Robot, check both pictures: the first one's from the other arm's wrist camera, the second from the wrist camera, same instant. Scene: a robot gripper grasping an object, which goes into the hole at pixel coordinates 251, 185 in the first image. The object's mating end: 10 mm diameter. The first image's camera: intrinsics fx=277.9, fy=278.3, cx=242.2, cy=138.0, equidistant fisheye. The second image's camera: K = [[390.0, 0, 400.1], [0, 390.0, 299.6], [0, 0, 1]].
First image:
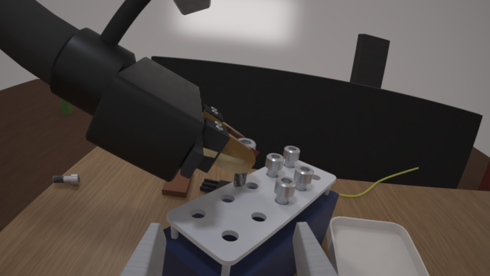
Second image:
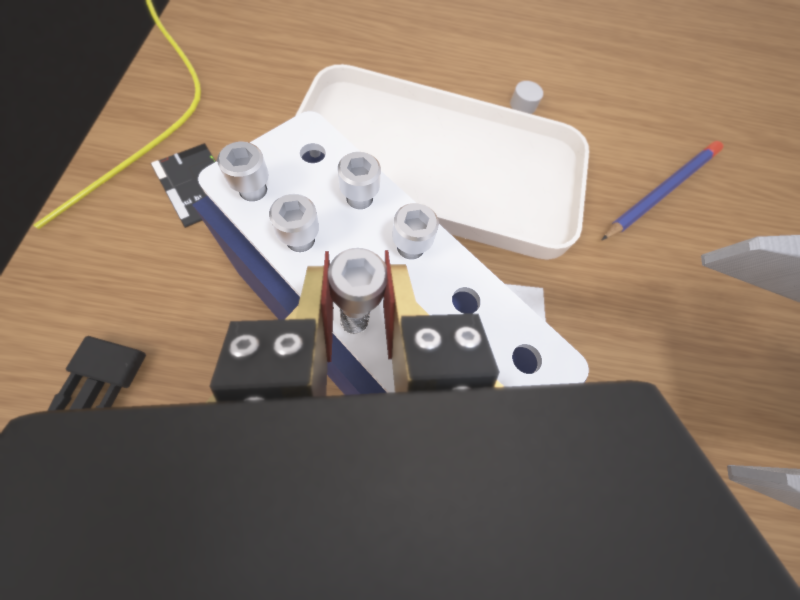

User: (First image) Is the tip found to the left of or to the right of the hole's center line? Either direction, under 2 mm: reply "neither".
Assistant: Left

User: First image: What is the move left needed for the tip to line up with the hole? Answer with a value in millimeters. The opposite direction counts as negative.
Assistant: -10

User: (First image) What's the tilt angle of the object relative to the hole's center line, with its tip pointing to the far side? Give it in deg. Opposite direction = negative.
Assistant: 3

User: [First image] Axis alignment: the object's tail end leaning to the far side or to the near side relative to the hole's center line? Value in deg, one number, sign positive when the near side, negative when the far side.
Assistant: 3

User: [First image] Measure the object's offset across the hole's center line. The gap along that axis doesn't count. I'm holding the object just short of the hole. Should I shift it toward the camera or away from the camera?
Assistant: I should shift it away from the camera.

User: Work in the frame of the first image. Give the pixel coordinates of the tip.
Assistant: (239, 184)

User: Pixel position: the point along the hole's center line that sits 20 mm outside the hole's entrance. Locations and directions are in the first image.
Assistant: (255, 163)

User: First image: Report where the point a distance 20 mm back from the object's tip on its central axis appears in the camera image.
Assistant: (242, 162)

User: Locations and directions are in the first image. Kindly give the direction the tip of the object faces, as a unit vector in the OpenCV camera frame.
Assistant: [-0.14, 0.91, 0.40]

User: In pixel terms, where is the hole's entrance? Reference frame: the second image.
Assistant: (352, 293)

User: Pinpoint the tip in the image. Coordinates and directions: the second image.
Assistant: (354, 321)

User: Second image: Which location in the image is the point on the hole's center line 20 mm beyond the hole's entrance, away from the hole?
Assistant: (350, 268)

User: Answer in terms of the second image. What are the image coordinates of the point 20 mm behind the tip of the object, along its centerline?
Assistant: (356, 298)

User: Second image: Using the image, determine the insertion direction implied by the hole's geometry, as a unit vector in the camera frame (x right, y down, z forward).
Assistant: [-0.09, 0.38, 0.92]

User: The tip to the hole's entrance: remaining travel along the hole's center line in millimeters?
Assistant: 1 mm

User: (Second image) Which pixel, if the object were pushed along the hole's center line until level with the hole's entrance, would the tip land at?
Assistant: (354, 322)

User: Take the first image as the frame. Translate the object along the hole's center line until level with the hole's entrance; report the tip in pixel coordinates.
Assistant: (238, 185)
